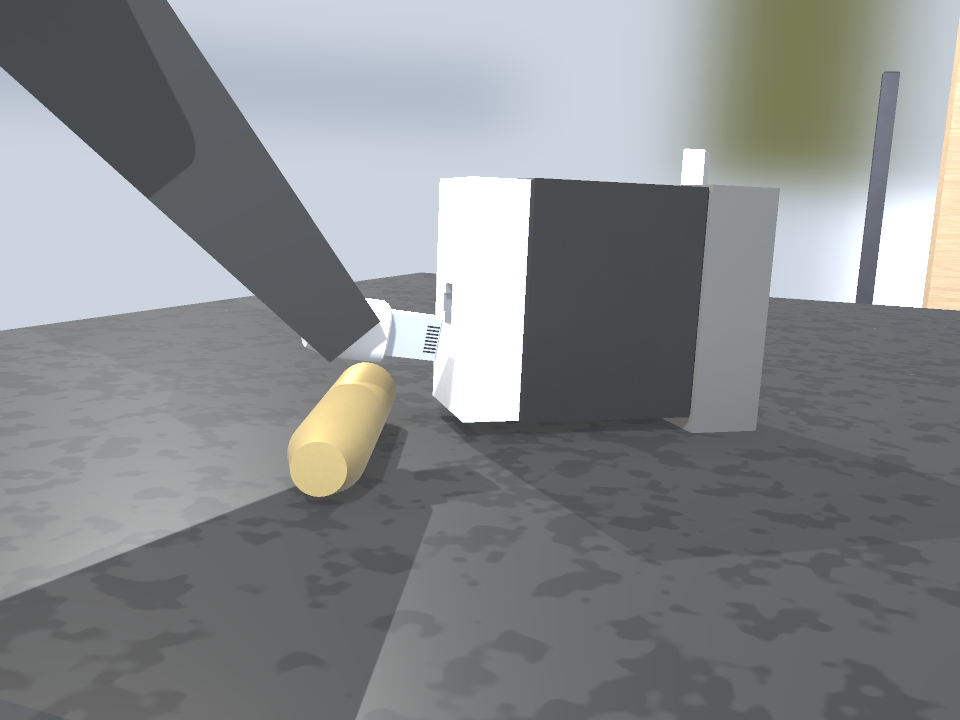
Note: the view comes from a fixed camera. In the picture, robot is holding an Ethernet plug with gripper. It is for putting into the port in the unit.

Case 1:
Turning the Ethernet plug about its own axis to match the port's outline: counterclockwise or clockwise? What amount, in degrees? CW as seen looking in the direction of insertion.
counterclockwise, 4°
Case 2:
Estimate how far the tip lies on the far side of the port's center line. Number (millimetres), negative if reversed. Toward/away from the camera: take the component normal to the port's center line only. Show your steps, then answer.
Tip at [435, 337], port at [448, 303]
Gap along the axis ≈ 8.4 mm
Pushed straight in, it lands at [464, 337]
Its miss has a component of 16.4 px towards the camera
Scale that way ≈ 0.92 px/mm
Offset = 16.4 / 0.92 = 17.8 mm
So: -17.8
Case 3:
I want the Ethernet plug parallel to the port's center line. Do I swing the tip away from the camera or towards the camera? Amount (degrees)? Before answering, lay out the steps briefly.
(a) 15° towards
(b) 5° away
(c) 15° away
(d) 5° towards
If it were straight, the Ethernet plug would be seen about 76° from end-on
It's seen about 71° from end-on
Its tail end leans 76 - 71 = 5° towards the camera, so its tip points away from the camera
So: d
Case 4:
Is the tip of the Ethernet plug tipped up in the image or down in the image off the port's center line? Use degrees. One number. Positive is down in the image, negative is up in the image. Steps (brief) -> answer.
Tip at [435, 337]
10 mm back along its center line: [401, 333]
If it were straight, that would be at [400, 338]
The difference has a component of 4.4 px up in the image
At about 3.67 px/mm, that's 4.4 / 3.67 = 1.2 mm
Its tail end leans asin(1.2 / 10) = 7° that way, so its tip points down in the image
So: 7
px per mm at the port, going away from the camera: 0.9
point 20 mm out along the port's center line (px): [382, 303]
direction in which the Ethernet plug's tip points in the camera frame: [0.92, 0.11, 0.37]
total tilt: 8°
